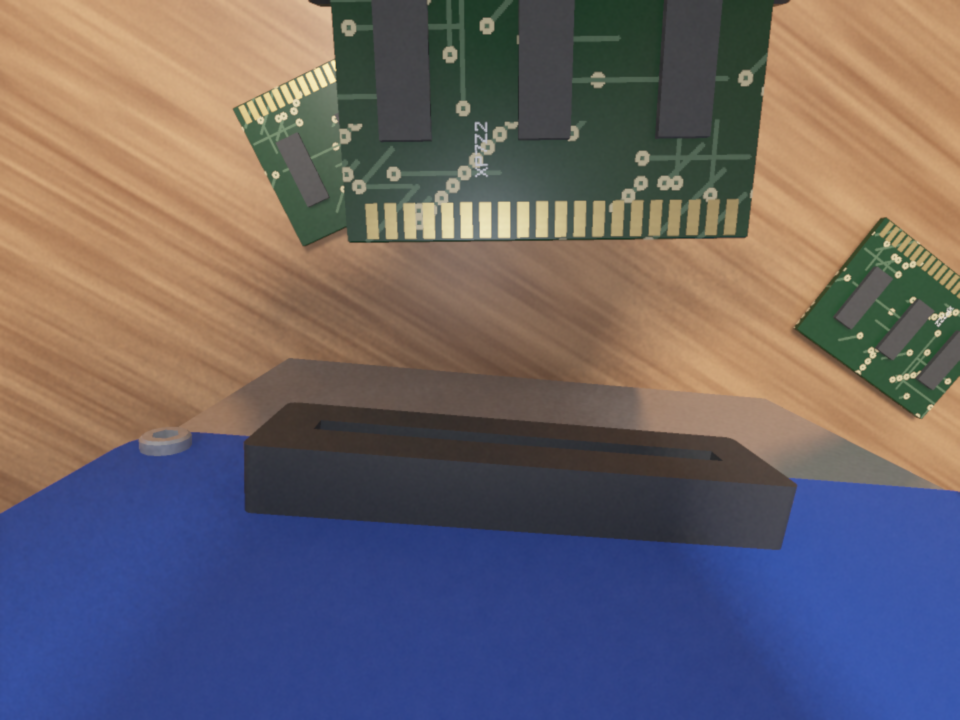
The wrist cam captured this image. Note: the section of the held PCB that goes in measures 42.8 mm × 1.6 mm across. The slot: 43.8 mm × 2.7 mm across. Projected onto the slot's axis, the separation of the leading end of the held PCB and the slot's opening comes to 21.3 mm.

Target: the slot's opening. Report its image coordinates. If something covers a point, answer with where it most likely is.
[521, 440]
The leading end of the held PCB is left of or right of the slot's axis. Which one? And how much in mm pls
right, 0.1 mm
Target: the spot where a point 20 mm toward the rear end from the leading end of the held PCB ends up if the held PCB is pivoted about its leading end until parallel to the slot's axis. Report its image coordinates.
[571, 35]
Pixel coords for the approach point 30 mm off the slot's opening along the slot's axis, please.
[557, 145]
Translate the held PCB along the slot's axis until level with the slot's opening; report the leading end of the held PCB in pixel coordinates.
[524, 425]
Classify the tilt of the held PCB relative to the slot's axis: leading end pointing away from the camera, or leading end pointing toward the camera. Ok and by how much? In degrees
away, 1°
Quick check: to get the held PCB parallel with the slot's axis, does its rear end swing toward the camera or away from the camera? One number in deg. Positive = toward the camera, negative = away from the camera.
-1
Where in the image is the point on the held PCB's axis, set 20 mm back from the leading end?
[550, 33]
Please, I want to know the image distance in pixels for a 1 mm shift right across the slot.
9.3
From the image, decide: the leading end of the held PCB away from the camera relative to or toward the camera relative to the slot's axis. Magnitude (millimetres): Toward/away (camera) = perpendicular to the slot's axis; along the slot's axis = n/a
away, 4.8 mm
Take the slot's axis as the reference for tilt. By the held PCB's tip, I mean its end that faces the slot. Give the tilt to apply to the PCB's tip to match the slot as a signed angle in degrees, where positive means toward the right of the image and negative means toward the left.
-6°
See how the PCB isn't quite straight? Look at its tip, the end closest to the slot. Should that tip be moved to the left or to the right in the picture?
Left
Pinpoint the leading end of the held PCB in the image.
[546, 240]
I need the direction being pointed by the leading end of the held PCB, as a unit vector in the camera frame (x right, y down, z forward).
[0.01, 0.97, 0.23]
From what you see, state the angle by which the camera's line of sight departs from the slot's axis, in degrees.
69°
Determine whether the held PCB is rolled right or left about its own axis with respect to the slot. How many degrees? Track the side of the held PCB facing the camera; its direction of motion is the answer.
left, 2°
